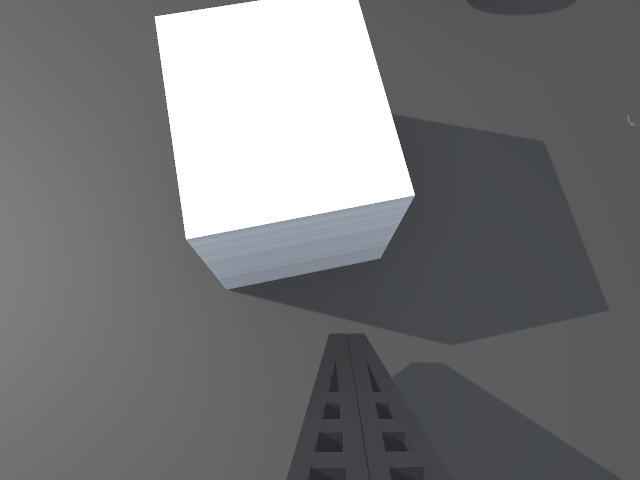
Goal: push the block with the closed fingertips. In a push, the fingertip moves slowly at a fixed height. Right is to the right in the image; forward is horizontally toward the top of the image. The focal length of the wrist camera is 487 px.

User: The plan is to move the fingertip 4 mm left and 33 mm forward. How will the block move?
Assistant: It slides, and turns counterclockwise by about 5° (seen from above).

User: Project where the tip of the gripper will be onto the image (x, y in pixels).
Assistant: (331, 232)

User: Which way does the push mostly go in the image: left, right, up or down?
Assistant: up

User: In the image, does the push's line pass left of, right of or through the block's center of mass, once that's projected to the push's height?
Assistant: Right of it

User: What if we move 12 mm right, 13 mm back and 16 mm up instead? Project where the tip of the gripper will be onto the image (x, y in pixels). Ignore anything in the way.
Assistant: (407, 411)

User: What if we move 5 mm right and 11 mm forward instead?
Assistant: (363, 311)
